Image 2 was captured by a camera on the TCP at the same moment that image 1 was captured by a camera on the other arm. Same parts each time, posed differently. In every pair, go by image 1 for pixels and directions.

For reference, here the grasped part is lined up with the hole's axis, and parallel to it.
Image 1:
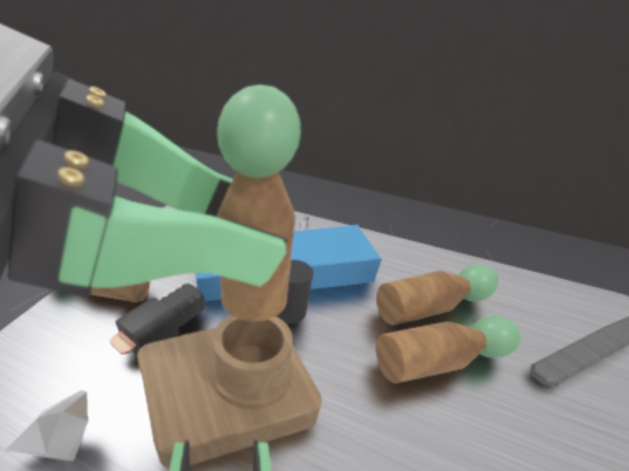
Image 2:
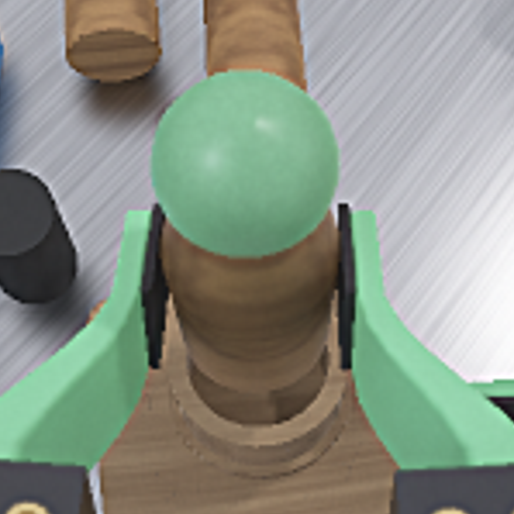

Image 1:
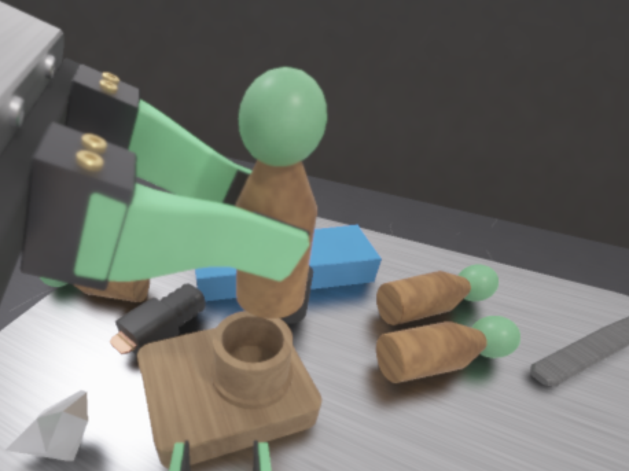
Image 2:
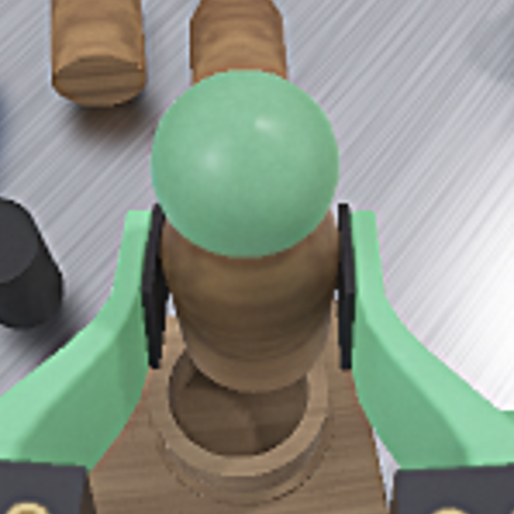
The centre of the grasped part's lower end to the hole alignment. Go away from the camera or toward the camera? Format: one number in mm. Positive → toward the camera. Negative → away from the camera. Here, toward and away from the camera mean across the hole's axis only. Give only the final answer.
-2.3
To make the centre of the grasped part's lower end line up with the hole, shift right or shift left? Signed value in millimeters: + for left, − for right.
+5.8
